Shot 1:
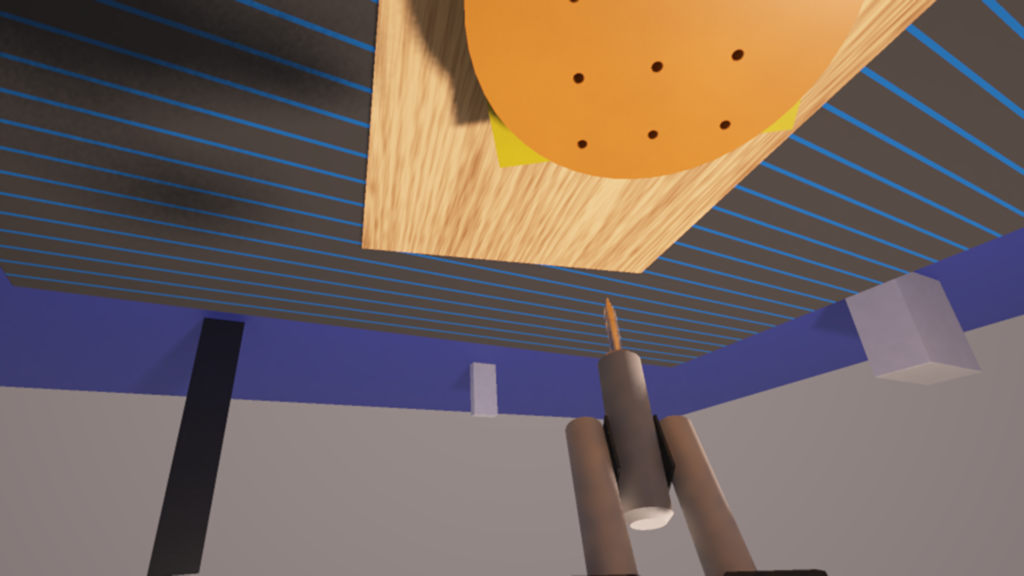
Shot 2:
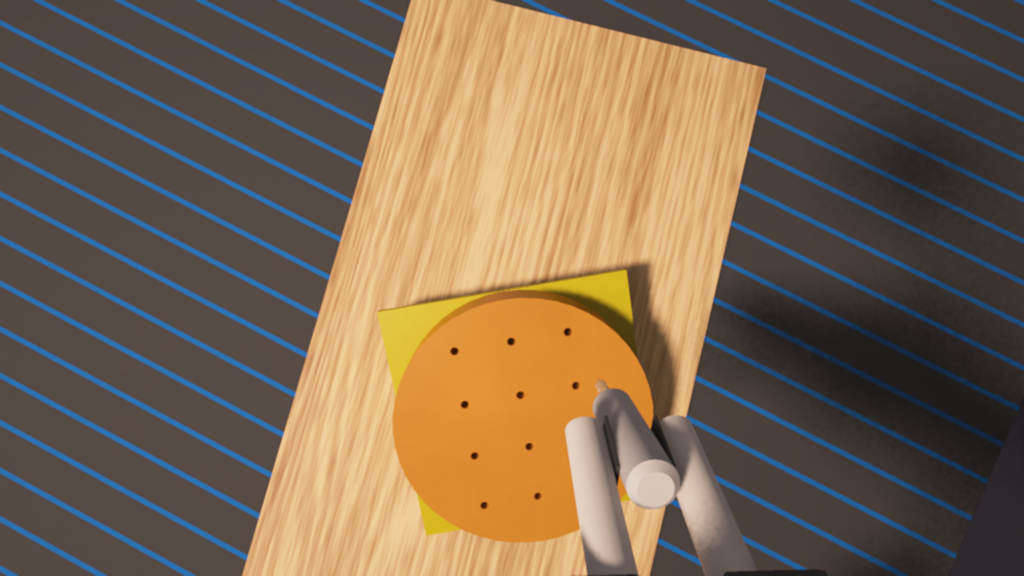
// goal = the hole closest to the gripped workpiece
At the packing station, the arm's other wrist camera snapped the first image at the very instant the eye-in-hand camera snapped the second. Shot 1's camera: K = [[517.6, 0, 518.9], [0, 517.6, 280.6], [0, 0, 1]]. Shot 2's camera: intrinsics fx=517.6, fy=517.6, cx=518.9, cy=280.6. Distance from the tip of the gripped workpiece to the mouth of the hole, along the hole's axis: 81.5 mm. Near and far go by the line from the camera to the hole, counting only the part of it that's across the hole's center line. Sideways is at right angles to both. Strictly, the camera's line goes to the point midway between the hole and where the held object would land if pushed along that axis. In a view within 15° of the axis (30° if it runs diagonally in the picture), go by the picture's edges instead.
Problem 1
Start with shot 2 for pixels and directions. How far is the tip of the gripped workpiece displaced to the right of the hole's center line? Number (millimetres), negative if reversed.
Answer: 2

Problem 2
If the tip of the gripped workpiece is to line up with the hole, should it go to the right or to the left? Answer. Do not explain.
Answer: left

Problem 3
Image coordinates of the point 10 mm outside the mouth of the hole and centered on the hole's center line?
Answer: [570, 337]

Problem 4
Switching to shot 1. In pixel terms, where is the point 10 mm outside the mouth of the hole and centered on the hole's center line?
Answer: [584, 158]

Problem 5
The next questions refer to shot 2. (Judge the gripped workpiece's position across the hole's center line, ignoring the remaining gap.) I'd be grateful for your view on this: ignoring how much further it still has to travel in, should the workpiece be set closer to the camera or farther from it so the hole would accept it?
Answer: farther

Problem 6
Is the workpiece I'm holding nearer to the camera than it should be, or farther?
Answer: It's nearer than it should be.

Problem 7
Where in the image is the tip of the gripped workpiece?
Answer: [597, 378]

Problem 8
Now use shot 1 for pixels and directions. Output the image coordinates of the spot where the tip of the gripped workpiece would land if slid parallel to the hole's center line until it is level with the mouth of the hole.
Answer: [580, 154]

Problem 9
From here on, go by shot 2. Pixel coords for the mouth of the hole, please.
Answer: [568, 332]

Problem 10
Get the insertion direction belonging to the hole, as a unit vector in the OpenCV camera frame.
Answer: [-0.04, -0.18, 0.98]

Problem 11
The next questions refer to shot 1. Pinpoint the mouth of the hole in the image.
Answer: [581, 144]

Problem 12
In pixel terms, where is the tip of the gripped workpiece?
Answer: [607, 299]

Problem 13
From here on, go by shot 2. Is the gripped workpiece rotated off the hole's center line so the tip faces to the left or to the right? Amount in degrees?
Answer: 0 degrees

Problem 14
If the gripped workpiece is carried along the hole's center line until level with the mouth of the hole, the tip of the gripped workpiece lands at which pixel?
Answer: [568, 322]
